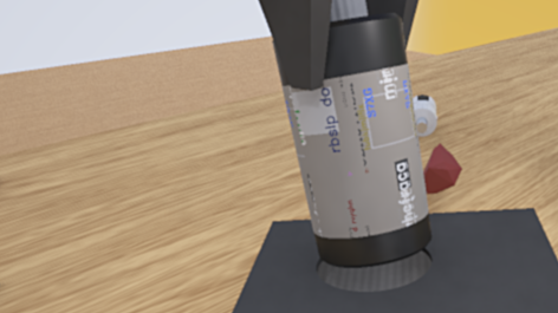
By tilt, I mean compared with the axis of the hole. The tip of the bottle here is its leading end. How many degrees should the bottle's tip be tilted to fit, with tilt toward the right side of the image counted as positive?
-5°

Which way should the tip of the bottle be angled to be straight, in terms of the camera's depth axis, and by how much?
Away from the camera, 10°

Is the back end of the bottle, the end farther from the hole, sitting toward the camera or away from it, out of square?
Away from it

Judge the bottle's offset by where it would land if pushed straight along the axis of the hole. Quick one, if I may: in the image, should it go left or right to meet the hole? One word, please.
left

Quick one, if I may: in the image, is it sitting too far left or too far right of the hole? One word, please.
right
